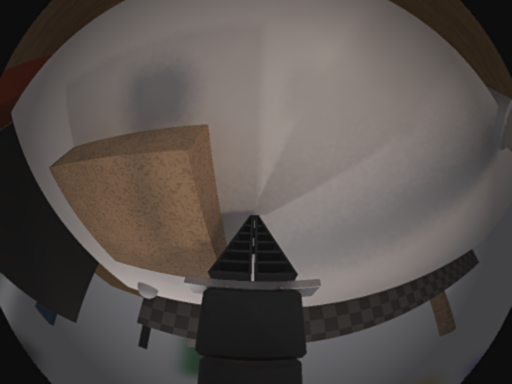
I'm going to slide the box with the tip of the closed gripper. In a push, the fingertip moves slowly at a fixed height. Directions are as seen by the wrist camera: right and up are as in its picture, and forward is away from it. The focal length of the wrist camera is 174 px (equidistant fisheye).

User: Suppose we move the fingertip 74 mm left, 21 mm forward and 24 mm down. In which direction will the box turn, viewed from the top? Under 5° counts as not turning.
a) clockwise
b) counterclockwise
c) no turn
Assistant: a

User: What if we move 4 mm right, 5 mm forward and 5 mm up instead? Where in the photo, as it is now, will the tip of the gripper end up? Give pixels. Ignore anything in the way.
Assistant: [258, 215]

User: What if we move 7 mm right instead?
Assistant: [261, 221]

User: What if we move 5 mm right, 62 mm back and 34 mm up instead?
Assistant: [262, 175]

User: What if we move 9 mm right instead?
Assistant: [264, 221]
